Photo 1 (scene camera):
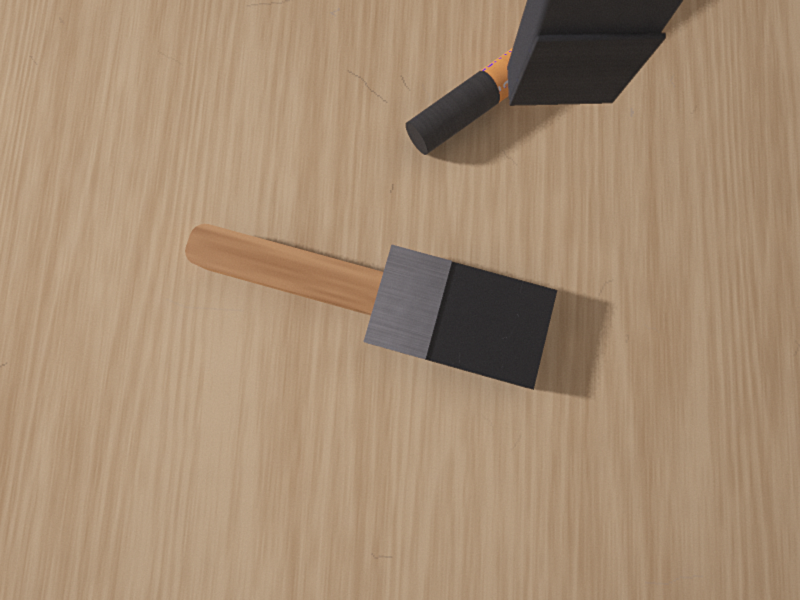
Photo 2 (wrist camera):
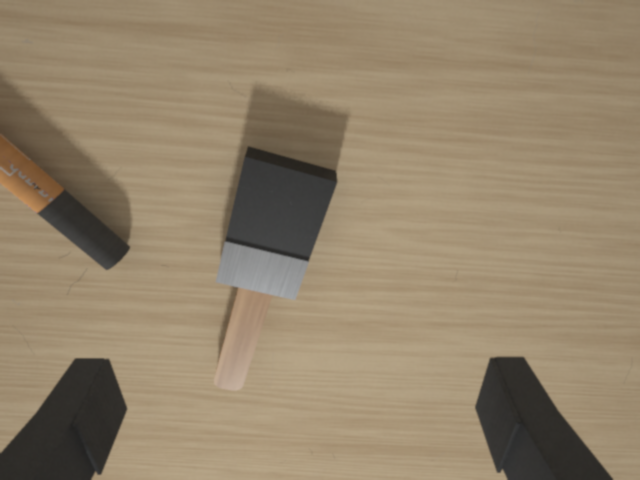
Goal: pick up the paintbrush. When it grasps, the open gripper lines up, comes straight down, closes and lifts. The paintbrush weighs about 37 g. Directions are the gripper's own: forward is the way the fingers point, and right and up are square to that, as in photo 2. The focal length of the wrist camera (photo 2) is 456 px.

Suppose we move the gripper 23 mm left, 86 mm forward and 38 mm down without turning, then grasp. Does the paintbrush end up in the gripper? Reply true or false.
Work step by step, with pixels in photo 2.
Open fingertips: [153, 292] and [366, 292]
Their height above the table: 22 mm
Way in: clear.
Between the pads: nothing. They close 9 mm short of it.
Answer: false

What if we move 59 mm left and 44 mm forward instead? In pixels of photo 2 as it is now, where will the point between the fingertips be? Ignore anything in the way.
[146, 286]

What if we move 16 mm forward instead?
[302, 341]
